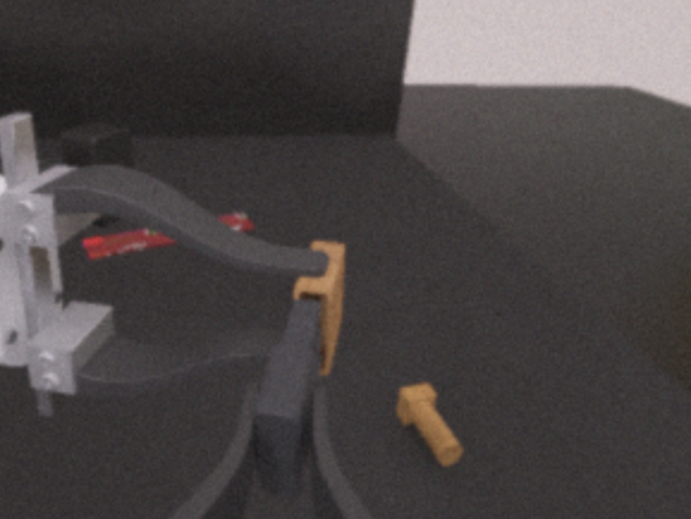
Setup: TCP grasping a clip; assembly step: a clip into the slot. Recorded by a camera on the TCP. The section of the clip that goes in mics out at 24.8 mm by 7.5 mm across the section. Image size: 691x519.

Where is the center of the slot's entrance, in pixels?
(312, 332)
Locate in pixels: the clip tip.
(308, 331)
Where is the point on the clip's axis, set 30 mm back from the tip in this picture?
(285, 421)
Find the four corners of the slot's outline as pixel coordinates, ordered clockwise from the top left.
(298, 291), (328, 294), (325, 371), (297, 367)
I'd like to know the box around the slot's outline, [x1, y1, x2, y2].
[297, 291, 328, 371]
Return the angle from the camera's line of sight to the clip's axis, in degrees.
44.3°
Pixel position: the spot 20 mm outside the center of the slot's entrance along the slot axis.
(299, 375)
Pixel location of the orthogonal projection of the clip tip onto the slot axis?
(308, 345)
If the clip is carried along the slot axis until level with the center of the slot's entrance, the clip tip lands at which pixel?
(312, 318)
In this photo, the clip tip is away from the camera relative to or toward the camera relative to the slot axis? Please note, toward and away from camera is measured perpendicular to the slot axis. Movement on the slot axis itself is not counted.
toward
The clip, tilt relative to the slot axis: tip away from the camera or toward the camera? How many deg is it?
toward, 9.4°
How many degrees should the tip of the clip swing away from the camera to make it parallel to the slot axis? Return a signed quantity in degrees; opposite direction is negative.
+9.4
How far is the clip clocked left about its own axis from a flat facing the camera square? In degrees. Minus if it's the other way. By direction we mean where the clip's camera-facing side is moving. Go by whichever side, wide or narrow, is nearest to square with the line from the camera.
+11.2
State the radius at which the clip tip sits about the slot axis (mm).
4.7 mm
